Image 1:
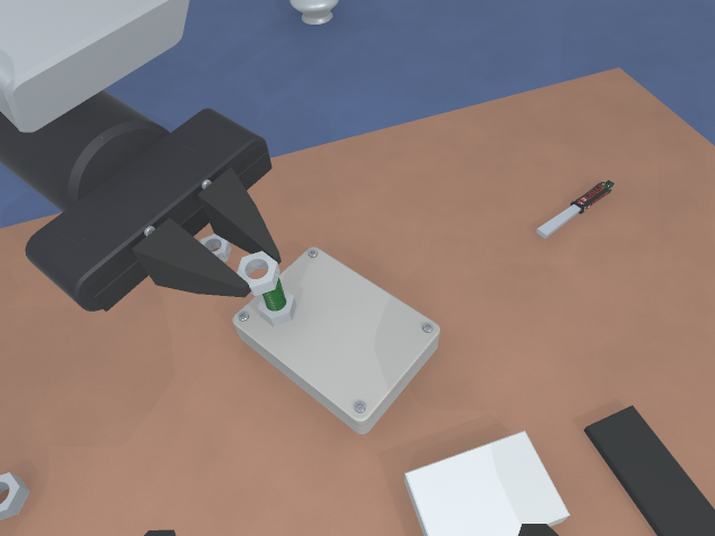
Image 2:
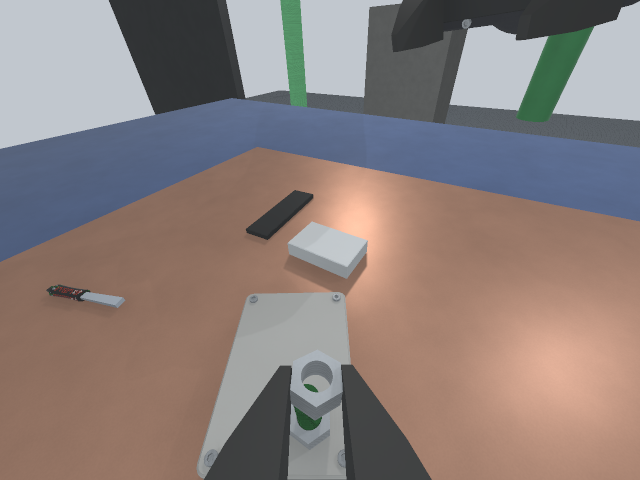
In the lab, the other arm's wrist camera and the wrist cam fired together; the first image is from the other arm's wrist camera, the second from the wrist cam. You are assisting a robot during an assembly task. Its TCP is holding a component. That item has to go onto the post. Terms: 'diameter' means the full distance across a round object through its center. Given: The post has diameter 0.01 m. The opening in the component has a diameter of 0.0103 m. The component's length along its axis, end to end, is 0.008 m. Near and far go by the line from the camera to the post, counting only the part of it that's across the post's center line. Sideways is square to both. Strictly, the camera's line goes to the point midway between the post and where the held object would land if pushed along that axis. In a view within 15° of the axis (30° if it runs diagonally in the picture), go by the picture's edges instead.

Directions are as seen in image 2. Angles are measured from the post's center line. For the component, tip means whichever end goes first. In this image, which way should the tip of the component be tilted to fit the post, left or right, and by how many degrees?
Right, 7 degrees
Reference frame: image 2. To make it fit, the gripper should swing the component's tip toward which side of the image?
Right
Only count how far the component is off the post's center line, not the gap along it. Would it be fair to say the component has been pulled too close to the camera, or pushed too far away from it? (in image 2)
pulled
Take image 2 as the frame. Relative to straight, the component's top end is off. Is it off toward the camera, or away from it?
away
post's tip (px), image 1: (269, 282)
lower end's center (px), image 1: (260, 278)
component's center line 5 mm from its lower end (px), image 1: (258, 272)
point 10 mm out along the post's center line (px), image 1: (265, 268)
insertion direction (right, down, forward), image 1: [0.05, 0.61, 0.79]
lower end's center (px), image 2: (315, 389)
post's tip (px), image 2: (306, 398)
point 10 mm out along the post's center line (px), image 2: (303, 386)
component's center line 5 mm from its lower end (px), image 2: (316, 381)
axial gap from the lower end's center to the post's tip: 7.1 mm
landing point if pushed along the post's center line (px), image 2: (316, 398)
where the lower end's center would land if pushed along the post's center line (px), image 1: (263, 287)
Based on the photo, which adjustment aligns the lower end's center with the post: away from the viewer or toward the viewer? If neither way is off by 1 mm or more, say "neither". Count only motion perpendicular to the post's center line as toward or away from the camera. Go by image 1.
away
